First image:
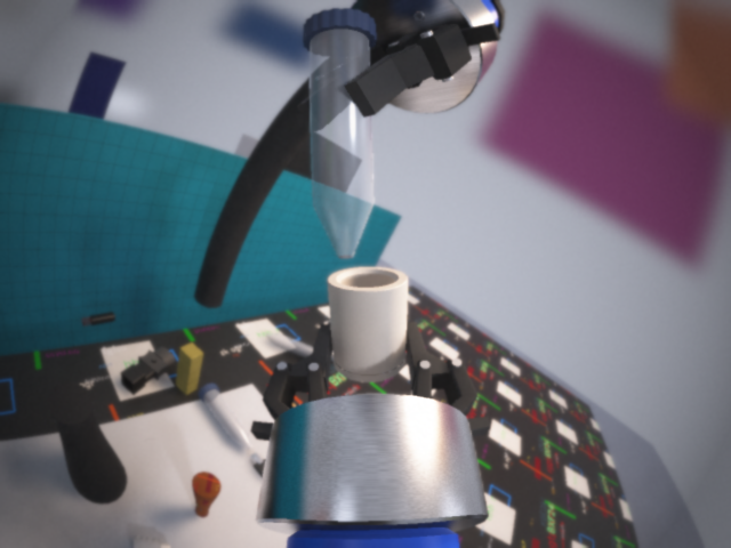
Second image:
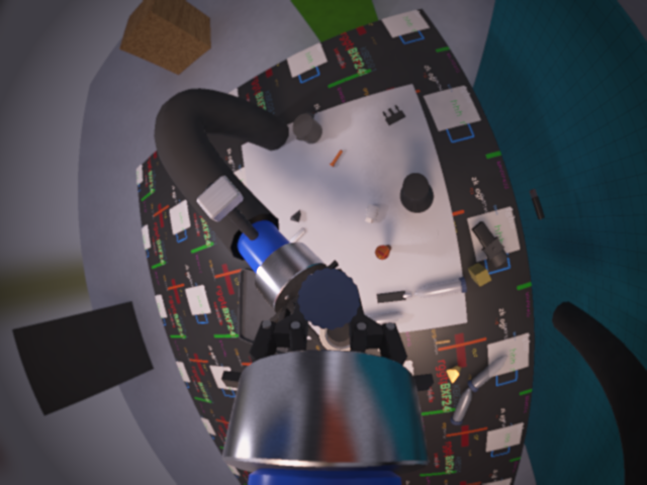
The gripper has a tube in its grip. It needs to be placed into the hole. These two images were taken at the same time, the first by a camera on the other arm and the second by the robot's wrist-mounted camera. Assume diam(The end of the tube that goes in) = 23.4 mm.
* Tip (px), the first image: (345, 256)
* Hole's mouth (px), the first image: (367, 277)
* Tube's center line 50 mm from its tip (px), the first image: (341, 129)
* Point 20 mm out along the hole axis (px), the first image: (366, 237)
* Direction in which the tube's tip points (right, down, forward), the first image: [0.03, 0.96, 0.29]
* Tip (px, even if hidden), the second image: (328, 305)
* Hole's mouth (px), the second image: (341, 332)
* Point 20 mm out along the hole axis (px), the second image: (342, 334)
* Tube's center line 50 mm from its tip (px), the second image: (328, 302)
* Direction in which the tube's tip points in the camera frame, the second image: [0.02, 0.27, 0.96]
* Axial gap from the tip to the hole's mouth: 17 mm
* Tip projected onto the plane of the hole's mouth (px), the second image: (328, 305)
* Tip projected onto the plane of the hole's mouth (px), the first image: (347, 296)

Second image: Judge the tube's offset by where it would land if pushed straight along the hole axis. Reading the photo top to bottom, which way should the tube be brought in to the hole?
Toward the bottom

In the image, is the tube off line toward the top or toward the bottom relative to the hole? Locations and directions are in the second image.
Toward the top

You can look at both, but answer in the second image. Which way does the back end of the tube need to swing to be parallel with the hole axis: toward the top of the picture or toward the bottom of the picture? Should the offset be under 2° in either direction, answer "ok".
ok

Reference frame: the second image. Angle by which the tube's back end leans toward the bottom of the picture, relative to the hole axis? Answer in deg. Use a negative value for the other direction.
0

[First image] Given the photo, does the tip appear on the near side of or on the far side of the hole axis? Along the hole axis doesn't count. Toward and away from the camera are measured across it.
Near side

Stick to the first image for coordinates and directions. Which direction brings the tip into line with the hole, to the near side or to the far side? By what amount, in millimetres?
Far side, 25 mm
